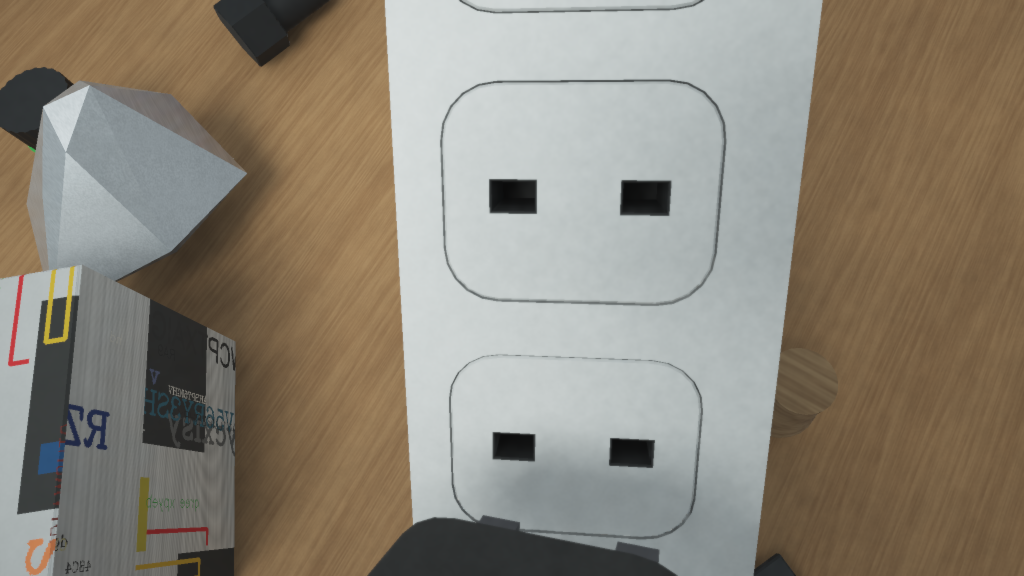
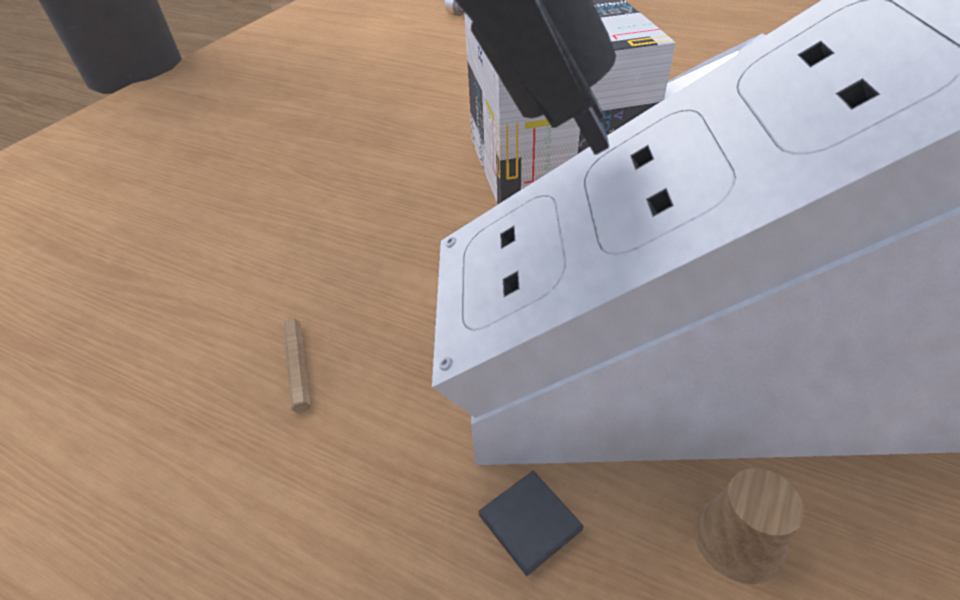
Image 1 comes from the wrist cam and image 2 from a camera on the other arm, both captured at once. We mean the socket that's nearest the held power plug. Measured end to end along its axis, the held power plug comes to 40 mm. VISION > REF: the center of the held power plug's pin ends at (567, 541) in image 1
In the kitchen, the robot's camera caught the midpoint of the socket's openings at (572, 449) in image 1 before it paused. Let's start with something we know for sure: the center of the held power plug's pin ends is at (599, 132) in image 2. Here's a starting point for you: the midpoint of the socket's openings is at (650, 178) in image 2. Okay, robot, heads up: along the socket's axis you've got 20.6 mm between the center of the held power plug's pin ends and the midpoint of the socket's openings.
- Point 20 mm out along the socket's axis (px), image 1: (569, 515)
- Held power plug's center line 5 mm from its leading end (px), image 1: (560, 560)
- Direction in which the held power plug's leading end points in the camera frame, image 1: [0.31, -0.21, 0.93]
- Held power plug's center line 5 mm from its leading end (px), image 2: (590, 115)
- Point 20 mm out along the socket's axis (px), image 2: (615, 125)
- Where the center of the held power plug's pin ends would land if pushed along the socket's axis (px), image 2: (635, 186)
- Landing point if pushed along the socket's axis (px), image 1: (570, 469)
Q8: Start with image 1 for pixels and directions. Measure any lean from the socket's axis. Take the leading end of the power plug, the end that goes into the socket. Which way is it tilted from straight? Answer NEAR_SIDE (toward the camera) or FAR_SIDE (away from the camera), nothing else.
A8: FAR_SIDE
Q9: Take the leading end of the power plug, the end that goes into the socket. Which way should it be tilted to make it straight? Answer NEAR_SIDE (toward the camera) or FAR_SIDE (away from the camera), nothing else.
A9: NEAR_SIDE
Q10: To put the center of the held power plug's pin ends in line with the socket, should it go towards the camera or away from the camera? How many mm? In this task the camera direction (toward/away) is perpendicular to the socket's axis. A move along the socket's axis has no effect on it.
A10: Towards, 4.3 mm
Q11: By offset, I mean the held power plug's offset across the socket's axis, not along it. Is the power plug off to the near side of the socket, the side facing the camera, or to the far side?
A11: far
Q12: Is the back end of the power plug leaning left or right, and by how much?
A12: Left, 11.9°
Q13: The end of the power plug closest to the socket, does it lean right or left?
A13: It leans right.
